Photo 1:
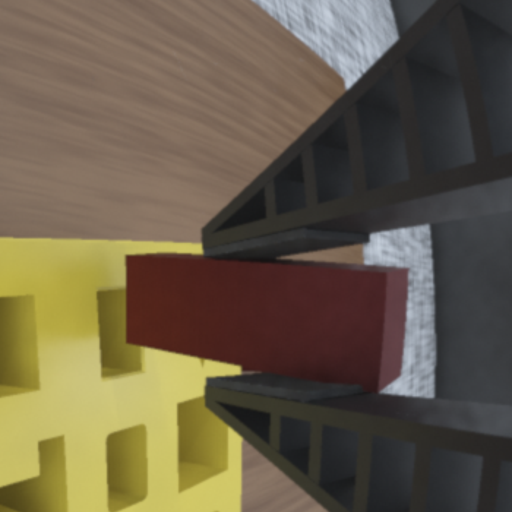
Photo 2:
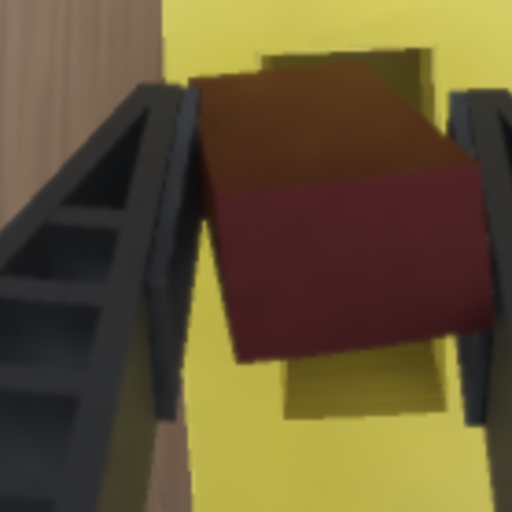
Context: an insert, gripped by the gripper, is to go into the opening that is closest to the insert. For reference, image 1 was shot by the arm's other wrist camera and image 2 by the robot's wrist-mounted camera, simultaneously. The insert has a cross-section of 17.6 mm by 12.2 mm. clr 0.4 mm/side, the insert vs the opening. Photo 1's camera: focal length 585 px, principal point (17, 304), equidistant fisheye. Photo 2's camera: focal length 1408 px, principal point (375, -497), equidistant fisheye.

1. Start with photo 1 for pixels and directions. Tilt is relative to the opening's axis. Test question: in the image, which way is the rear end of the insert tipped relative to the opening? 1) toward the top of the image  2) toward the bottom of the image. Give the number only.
2
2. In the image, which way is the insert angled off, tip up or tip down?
Tip up
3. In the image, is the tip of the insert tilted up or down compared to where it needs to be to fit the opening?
up
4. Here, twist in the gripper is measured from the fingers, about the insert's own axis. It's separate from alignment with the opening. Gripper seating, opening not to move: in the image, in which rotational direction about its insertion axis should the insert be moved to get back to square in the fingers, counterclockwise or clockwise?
Clockwise
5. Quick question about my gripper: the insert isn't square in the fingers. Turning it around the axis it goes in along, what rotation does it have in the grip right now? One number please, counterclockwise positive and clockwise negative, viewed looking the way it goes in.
6.4°
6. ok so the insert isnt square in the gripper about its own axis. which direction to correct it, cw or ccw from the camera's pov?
cw
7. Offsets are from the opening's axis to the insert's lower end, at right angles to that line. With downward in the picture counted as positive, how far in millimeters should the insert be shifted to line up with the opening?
+7 mm
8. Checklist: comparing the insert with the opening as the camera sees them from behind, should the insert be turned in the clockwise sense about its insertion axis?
Yes
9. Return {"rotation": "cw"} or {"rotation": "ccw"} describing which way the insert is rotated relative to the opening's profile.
{"rotation": "ccw"}
